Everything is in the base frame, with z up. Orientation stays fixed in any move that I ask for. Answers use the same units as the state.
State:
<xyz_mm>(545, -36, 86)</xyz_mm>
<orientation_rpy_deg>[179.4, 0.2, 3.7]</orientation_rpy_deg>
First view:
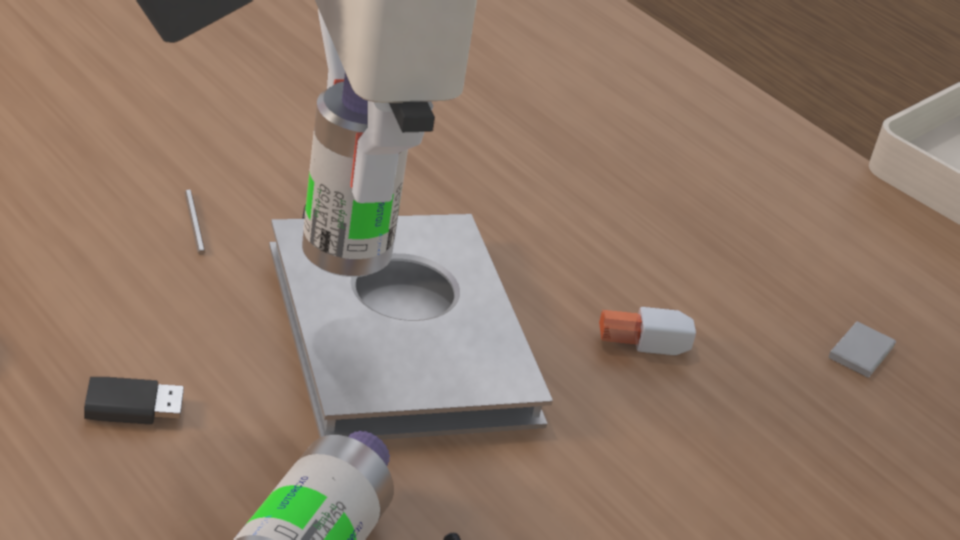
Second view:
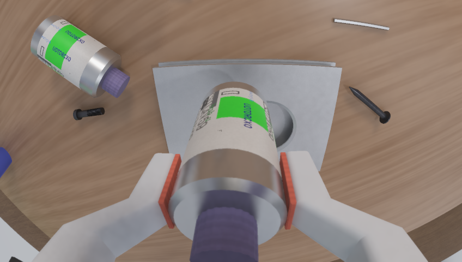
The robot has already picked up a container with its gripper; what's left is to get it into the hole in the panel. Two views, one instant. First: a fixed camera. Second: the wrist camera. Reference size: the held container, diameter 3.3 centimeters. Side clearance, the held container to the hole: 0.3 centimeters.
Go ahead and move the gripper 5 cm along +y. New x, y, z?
(545, 14, 86)
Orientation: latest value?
[179.4, 0.2, 3.7]
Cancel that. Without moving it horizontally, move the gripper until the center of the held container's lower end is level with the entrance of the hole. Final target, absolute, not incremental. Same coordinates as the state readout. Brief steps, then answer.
Now at (545, -36, 86)
Move by (0, 0, -32)
x: 545 + 0 = 545
y: -36 + 0 = -36
z: 86 - 32 = 54
Final answer: (545, -36, 54)
